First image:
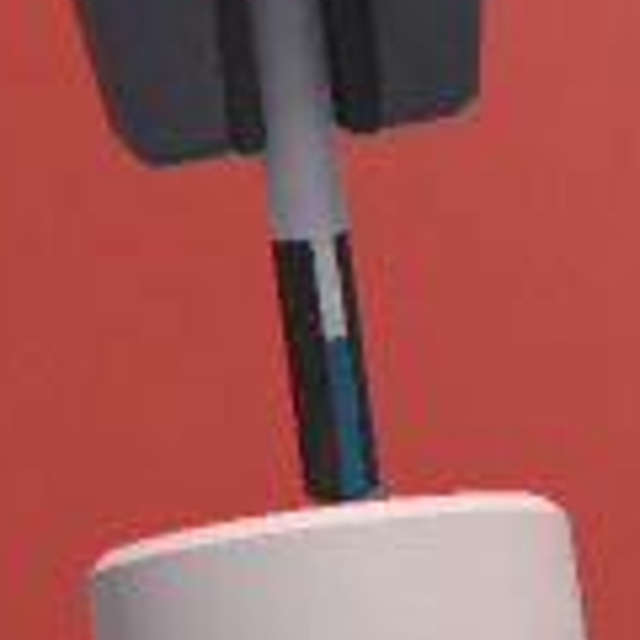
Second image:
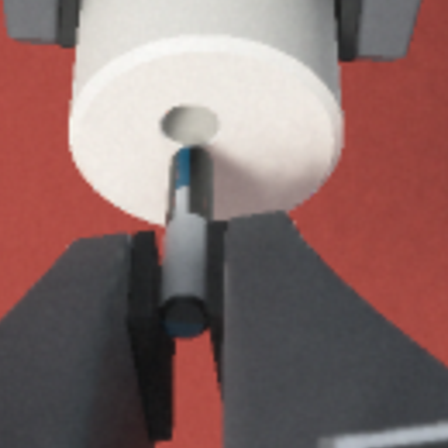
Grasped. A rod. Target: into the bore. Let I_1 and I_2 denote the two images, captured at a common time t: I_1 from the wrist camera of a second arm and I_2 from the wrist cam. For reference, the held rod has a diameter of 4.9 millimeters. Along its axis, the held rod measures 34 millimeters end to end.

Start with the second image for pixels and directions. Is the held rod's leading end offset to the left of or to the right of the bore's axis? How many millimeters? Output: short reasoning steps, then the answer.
Tip at (191, 163), bore at (190, 127)
Gap along the axis ≈ 2.1 mm
Pushed straight in, it lands at (192, 149)
Its miss has a component of 2.4 px to the right
Scale that way ≈ 9.01 px/mm
Offset = 2.4 / 9.01 = 0.3 mm
Final answer: Right, 0.3 mm

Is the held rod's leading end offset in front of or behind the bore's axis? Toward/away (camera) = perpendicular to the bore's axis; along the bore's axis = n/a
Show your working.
The second image: tip at (191, 163), bore at (190, 127)
The first image: tip at (343, 496), bore at (349, 523)
Let g be the gap along the axis, d the offset away from the second image's camera, and s the offset to the right in the second image
s ≈ 0.3 mm
In the second image it looks 4.0 mm out along the axis: 0.7 g + 0.71 d = 4.0
In the first image it looks 1.8 mm out along the axis: 0.99 g - 0.1 d = 1.8
Solving: g = 2.2 mm, d = 3.5 mm
Final answer: Behind

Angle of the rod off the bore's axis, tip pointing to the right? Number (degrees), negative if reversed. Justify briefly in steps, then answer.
Tip at (191, 163)
30 mm back along its center line: (185, 299)
If it were straight, that would be at (187, 383)
The difference has a component of 3.6 px to the left
At about 10.43 px/mm, that's 3.6 / 10.43 = 0.3 mm
Its back end leans asin(0.3 / 30) = 1° that way, so its tip points to the right
Final answer: 1

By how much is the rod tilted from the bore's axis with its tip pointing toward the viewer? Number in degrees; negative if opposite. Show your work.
Tip at (191, 163)
30 mm back along its center line: (185, 299)
If it were straight, that would be at (187, 383)
The difference has a component of 68.2 px toward the viewer
At about 6.54 px/mm, that's 68.2 / 6.54 = 10.4 mm
Its back end leans asin(10.4 / 30) = 20° that way, so its tip points away from the viewer
Final answer: -20

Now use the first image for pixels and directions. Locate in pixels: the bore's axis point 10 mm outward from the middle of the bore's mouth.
(328, 366)

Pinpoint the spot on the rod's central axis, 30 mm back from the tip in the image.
(281, 20)

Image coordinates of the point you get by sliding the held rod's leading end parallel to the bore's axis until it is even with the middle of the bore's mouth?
(347, 529)
